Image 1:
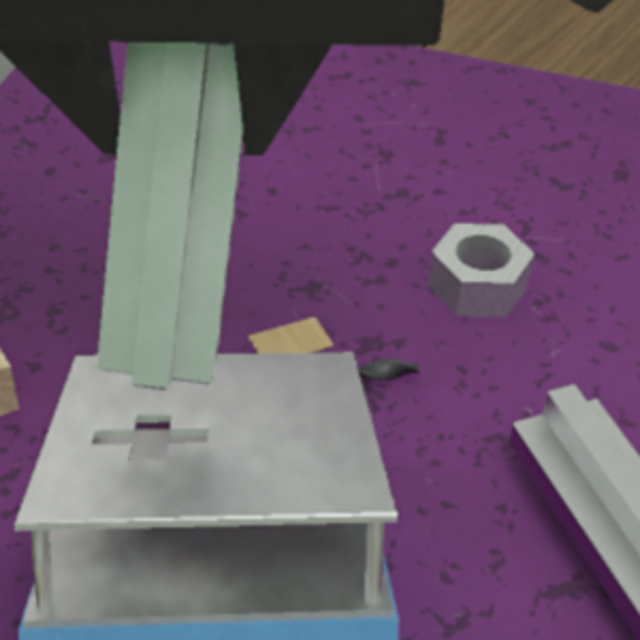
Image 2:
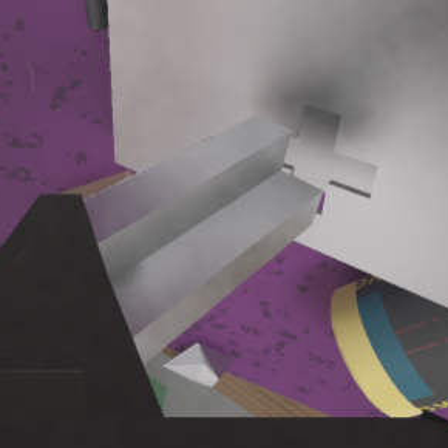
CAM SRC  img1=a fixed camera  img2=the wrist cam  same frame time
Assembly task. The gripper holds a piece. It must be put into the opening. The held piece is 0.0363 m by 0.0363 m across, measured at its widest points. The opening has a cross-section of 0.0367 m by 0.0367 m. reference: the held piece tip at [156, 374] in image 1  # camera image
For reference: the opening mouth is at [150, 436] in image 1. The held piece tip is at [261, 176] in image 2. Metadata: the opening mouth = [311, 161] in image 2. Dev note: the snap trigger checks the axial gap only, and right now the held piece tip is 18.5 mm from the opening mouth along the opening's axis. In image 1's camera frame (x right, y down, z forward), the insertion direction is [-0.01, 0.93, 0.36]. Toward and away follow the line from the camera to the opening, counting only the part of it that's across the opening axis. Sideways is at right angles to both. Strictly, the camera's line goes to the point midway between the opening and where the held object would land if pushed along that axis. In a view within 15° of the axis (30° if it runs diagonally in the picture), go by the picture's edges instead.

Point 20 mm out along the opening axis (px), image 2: [282, 194]
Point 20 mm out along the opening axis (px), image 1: [148, 378]
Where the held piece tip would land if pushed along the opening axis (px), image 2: [289, 147]
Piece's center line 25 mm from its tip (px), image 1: [164, 298]
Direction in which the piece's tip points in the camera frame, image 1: [-0.14, 0.96, 0.26]
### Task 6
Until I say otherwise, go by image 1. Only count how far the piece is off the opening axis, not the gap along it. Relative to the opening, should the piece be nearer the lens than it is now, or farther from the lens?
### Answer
Nearer
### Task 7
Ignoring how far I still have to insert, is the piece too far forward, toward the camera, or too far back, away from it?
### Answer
It's too far back.
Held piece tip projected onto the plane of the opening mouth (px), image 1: [158, 427]
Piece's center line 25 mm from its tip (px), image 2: [211, 208]
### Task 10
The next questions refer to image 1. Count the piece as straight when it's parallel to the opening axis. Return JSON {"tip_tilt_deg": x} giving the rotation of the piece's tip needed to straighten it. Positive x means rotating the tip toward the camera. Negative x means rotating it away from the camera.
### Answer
{"tip_tilt_deg": -4}
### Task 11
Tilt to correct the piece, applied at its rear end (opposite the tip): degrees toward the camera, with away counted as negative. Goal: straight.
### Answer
4°
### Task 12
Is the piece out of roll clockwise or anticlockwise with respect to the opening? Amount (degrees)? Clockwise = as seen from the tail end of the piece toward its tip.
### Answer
Clockwise, 4°
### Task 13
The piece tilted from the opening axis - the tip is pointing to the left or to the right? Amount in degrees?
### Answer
Left, 8°
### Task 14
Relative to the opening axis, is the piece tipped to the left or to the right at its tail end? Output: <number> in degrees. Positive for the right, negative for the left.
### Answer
8
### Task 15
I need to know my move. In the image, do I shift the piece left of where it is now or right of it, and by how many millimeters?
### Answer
Left of it, 3 mm
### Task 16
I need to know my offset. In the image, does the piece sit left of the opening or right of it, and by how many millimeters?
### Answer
Right of it, 3 mm
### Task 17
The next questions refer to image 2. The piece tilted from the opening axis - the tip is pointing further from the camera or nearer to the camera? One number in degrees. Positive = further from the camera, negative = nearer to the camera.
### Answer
5
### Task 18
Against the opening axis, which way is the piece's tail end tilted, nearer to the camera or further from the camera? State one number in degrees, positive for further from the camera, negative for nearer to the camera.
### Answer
-5
